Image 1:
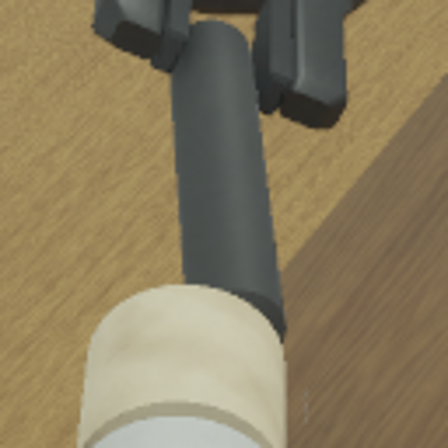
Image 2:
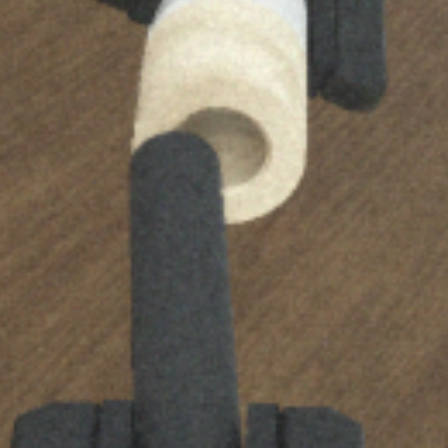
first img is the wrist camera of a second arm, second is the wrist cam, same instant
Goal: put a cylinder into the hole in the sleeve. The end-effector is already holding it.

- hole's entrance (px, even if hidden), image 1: [186, 364]
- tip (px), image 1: [237, 337]
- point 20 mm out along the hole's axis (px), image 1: [194, 219]
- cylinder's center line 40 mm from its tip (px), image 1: [211, 70]
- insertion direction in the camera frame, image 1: [0.00, 0.60, -0.80]
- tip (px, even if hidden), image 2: [174, 164]
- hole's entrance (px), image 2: [219, 152]
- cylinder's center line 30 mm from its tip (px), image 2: [185, 392]
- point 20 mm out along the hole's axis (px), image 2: [209, 290]
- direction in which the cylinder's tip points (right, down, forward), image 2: [-0.08, -0.59, 0.80]
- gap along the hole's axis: 4.0 mm
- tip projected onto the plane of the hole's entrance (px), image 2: [177, 138]
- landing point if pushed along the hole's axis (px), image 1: [236, 368]

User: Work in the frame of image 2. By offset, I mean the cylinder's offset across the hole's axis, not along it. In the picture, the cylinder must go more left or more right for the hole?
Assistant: More right

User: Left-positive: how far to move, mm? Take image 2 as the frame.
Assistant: -3.6 mm

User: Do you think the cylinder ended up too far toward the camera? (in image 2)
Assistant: Yes

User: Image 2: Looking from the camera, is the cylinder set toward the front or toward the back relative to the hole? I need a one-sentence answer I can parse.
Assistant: It is set toward the front.

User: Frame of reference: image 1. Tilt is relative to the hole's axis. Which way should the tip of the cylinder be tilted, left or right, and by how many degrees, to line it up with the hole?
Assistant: Left, 4 degrees

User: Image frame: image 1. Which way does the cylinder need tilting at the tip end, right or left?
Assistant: Left
